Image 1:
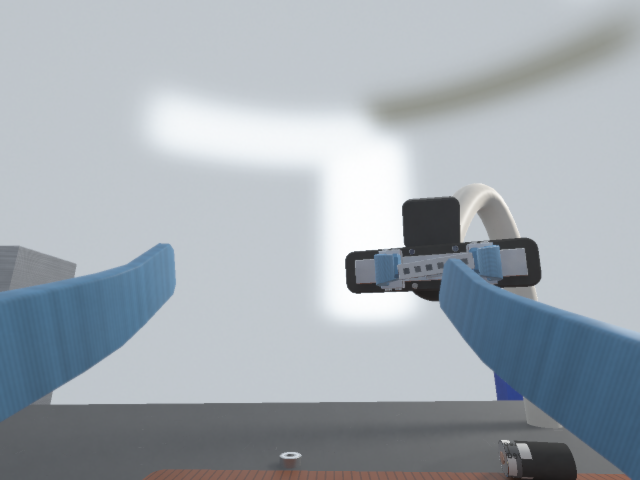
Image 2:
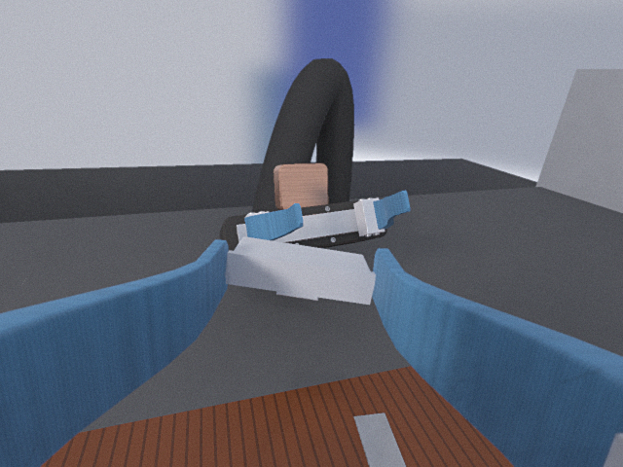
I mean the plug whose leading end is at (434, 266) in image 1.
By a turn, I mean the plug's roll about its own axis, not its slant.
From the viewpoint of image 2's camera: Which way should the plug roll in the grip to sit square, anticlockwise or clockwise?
Anticlockwise
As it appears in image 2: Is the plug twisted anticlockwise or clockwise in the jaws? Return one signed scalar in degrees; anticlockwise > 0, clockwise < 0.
-6
